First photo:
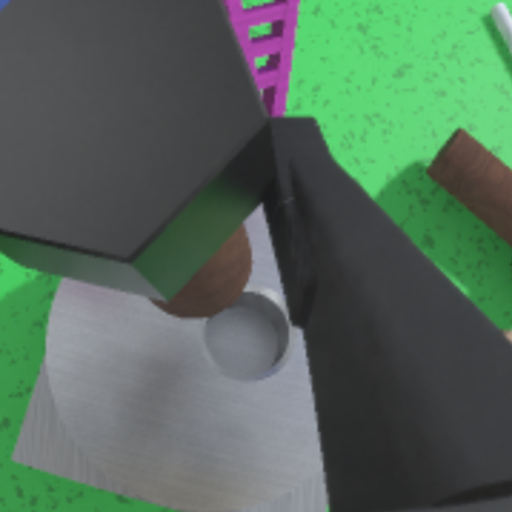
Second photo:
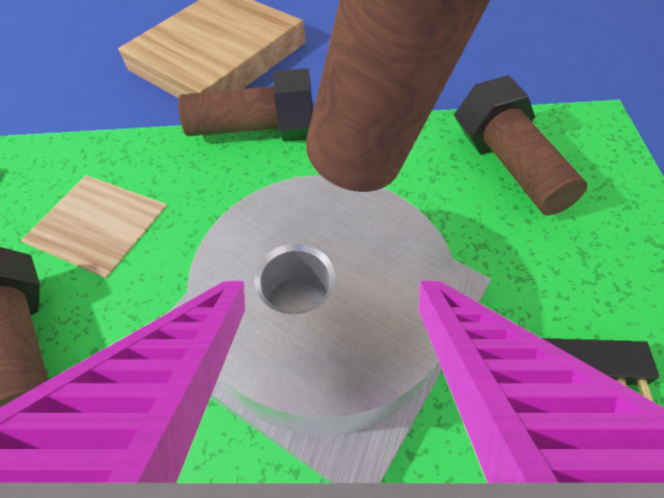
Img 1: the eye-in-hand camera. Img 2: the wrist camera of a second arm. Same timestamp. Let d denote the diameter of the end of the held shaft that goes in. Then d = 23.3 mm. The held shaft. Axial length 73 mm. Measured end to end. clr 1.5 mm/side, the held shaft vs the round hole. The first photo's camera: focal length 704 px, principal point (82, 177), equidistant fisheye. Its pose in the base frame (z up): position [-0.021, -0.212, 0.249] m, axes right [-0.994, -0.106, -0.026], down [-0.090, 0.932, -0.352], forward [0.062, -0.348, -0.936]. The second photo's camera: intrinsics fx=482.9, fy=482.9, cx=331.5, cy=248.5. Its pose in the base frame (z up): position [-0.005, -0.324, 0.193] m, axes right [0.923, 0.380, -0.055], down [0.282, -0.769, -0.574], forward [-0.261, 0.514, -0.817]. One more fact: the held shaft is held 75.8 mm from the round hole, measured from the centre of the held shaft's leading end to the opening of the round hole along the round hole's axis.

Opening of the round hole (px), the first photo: (247, 332)
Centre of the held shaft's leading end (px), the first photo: (194, 261)
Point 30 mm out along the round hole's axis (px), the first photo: (261, 313)
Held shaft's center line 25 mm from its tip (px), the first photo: (170, 224)
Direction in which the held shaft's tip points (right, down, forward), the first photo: [0.30, 0.36, 0.88]
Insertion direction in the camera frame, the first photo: [0.11, 0.37, 0.92]
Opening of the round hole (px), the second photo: (294, 277)
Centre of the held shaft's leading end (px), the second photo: (354, 151)
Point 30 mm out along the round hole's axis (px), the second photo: (290, 232)
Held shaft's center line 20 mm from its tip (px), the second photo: (379, 85)
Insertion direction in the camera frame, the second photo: [-0.02, 0.54, 0.84]
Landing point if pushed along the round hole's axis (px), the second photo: (343, 297)
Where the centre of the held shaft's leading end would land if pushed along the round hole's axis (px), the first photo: (183, 326)
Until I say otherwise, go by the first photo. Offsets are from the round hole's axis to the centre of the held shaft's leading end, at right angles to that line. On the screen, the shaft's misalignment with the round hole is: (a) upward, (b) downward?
(a) upward
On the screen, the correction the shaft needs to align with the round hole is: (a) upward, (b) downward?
(b) downward
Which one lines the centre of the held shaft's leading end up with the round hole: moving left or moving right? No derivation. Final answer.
Right
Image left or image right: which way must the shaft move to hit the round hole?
Image right
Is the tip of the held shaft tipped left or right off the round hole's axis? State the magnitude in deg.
11 degrees right
